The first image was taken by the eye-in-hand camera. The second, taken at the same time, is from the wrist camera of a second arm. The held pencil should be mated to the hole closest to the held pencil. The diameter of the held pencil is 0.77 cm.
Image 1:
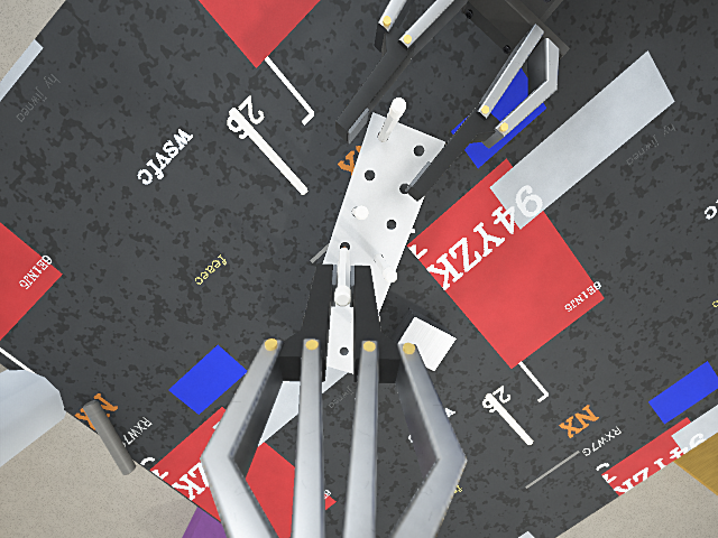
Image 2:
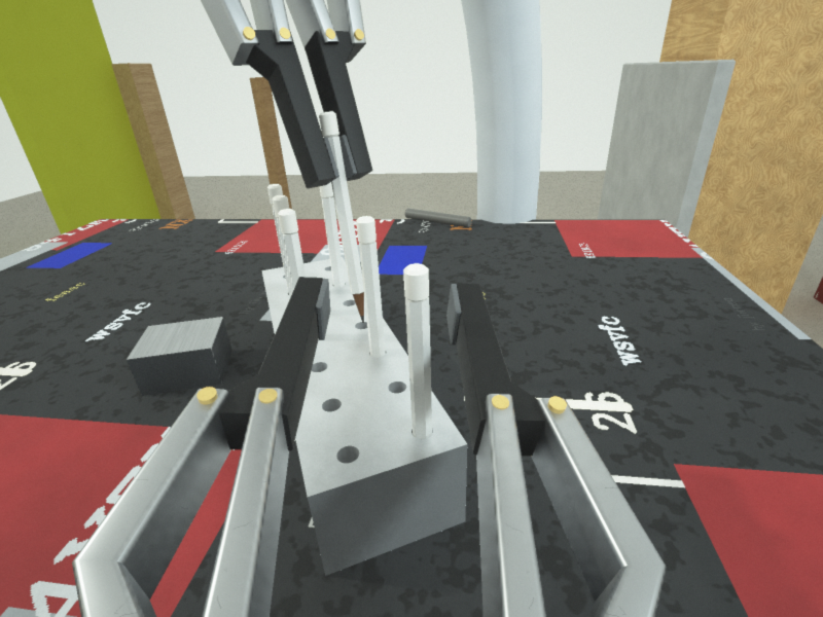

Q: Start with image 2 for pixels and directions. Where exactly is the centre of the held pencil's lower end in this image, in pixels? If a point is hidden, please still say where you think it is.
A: (363, 322)

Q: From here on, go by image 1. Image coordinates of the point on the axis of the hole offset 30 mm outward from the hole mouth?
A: (345, 252)

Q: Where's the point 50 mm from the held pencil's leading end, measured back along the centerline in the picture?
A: (343, 265)

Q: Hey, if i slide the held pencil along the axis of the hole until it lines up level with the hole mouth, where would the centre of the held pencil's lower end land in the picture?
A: (344, 246)

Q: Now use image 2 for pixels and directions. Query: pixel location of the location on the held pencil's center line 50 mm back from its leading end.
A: (347, 231)

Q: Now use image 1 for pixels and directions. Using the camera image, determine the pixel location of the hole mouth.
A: (345, 247)

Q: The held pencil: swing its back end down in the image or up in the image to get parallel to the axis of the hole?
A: up

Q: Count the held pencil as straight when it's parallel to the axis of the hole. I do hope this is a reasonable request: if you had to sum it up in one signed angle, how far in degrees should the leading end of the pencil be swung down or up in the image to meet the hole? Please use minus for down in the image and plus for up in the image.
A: -7°

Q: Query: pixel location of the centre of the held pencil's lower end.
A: (344, 246)

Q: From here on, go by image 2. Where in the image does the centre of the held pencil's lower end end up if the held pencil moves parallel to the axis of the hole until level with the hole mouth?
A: (363, 325)

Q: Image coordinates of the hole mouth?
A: (362, 325)

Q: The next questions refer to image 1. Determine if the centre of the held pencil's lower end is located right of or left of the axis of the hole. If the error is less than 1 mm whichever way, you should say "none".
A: none

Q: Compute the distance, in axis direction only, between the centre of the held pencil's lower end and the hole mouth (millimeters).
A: 1.8 mm

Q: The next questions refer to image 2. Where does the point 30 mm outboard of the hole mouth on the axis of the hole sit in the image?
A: (356, 274)
